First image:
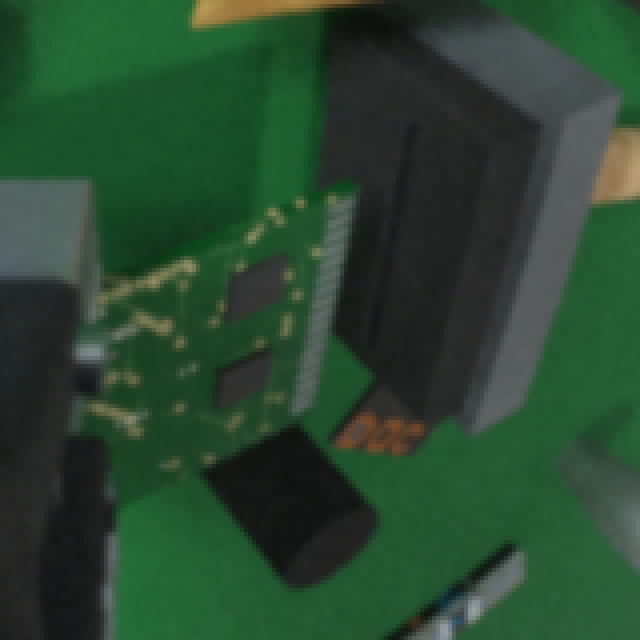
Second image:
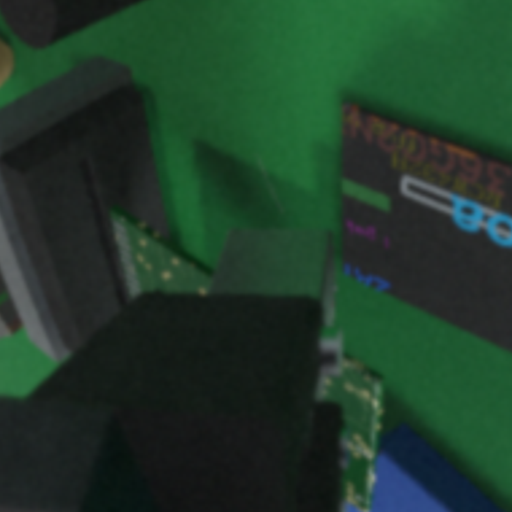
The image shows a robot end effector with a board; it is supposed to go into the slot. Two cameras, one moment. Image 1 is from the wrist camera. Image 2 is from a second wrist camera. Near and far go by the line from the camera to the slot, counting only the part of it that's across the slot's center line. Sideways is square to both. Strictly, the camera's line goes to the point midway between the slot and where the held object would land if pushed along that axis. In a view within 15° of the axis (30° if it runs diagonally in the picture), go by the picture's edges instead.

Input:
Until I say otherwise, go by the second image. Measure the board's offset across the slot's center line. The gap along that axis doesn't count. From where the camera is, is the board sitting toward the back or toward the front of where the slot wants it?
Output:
front
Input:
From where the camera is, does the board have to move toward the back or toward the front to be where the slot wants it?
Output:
back
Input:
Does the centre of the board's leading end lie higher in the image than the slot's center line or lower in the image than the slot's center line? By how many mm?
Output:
Lower, 4.9 mm
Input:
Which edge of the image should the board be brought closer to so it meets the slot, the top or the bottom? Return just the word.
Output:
top
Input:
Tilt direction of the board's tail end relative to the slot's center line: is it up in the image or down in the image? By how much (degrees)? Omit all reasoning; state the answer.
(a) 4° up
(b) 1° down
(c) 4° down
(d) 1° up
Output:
c
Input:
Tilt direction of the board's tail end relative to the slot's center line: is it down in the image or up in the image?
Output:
Down
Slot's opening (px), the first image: (388, 242)
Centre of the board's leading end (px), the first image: (330, 306)
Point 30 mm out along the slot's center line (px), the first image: (189, 327)
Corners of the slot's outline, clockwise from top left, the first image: (404, 118), (415, 127), (372, 348), (363, 339)
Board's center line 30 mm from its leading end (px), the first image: (115, 405)
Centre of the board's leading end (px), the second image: (131, 285)
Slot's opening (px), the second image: (106, 239)
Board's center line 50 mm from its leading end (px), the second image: (351, 440)
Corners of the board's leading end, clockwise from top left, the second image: (108, 208), (116, 203), (151, 348), (145, 352)
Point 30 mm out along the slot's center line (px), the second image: (217, 304)
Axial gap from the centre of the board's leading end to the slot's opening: 13.7 mm
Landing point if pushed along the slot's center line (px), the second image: (85, 255)
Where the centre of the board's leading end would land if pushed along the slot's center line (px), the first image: (416, 266)
